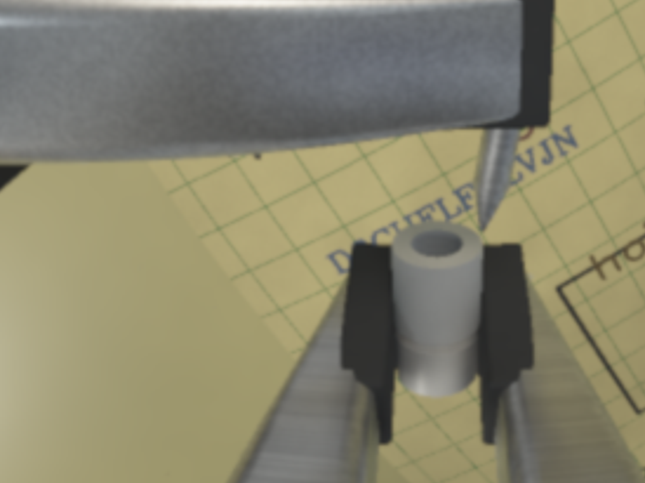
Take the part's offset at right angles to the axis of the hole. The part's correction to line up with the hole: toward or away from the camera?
Away
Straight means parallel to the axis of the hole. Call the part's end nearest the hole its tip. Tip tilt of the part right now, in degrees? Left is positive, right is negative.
+8.0°
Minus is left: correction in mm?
-5.5 mm
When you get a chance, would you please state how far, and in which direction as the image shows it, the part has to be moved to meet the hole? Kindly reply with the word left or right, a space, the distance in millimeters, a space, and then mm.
left 5.5 mm
